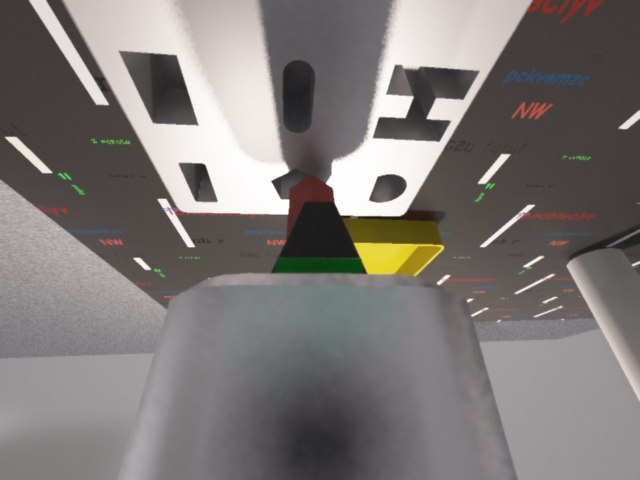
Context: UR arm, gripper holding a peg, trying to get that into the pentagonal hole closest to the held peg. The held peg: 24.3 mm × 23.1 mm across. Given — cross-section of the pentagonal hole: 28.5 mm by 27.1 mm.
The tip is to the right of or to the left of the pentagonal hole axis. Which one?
Right
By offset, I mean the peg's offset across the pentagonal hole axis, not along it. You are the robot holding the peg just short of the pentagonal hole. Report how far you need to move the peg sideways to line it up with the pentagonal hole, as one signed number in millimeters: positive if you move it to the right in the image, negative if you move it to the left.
-9.3 mm
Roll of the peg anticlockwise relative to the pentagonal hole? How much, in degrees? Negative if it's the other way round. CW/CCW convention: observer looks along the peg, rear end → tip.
5
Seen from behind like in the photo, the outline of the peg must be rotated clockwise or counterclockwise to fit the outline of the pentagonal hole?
clockwise
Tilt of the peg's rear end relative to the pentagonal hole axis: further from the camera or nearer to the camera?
Nearer
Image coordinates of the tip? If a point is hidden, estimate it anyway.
[311, 193]
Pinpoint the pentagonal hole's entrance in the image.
[295, 186]
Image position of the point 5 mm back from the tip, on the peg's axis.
[311, 198]
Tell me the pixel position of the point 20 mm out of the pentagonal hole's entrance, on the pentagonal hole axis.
[295, 215]
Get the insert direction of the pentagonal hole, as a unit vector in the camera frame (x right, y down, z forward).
[-0.05, -0.86, 0.51]
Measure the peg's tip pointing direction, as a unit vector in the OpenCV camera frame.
[-0.04, -0.70, 0.71]
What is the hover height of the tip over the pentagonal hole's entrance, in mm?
6.0 mm
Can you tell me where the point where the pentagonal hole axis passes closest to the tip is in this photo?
[295, 195]
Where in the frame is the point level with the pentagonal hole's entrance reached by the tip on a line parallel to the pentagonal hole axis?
[311, 185]
